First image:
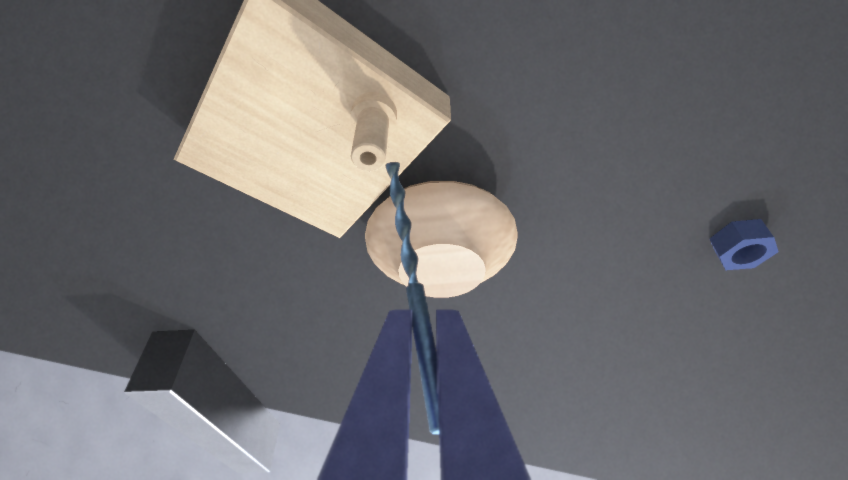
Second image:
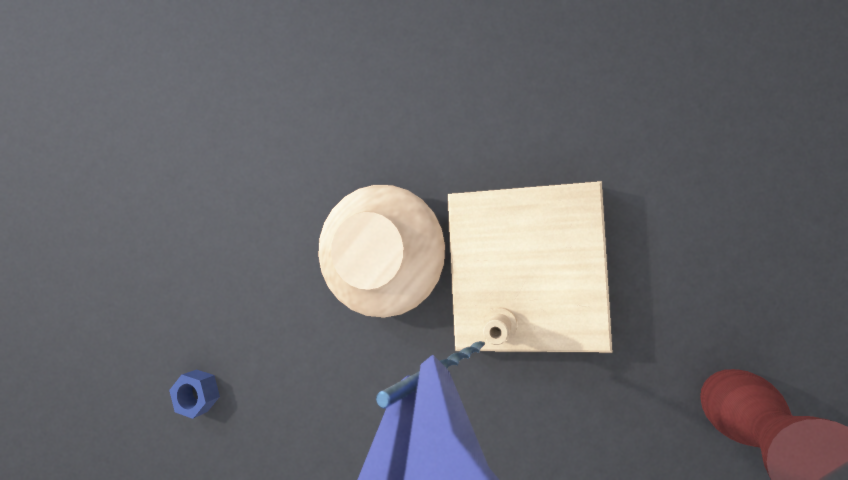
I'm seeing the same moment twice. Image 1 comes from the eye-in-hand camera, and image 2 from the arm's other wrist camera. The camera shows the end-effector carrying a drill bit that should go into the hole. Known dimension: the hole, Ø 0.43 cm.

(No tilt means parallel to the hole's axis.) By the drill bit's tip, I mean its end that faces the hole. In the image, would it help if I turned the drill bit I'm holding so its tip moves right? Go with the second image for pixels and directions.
No

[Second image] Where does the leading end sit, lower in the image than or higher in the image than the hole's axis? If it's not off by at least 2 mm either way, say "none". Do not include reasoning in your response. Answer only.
Lower

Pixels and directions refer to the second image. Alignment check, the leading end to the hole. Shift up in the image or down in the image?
Up

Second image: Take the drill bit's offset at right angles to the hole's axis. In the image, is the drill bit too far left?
Yes
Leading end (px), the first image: (392, 164)
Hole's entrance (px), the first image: (368, 158)
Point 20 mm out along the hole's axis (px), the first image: (360, 214)
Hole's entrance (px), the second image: (495, 332)
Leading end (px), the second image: (481, 345)
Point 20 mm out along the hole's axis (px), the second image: (488, 344)
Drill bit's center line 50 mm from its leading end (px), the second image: (411, 384)
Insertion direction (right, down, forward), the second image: [0.26, 0.03, 0.97]
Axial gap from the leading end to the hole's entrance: 2.4 mm
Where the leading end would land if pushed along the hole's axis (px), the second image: (482, 343)
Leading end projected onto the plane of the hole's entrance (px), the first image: (393, 158)
